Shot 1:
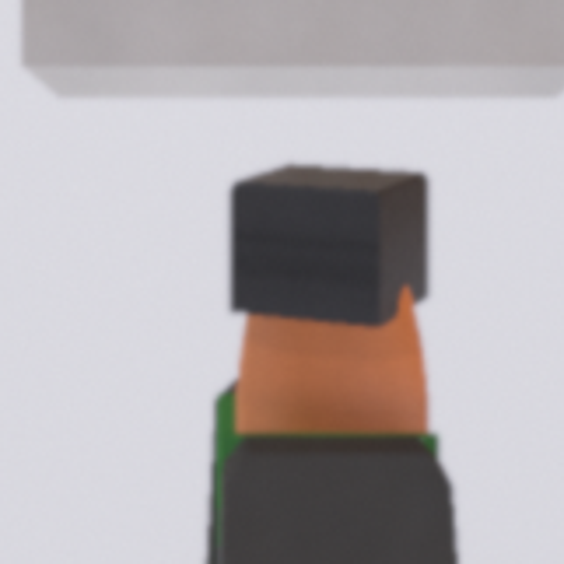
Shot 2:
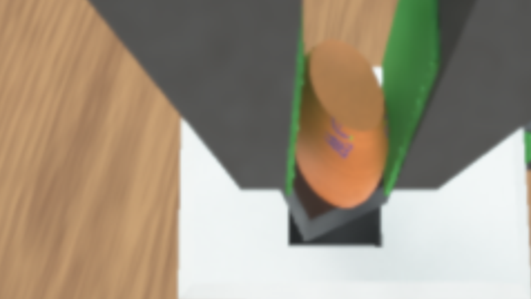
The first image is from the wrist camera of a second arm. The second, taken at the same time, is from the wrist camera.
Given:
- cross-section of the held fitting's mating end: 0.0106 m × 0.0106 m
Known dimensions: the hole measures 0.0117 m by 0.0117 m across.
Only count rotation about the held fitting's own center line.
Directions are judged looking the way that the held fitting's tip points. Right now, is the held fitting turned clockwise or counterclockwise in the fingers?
counterclockwise
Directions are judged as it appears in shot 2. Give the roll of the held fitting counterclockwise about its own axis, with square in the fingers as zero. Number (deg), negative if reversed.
26.1
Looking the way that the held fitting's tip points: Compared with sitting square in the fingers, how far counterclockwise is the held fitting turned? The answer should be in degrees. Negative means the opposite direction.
26.1
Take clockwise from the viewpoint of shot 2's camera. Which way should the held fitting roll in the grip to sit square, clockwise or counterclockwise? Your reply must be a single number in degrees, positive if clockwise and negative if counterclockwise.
26.1
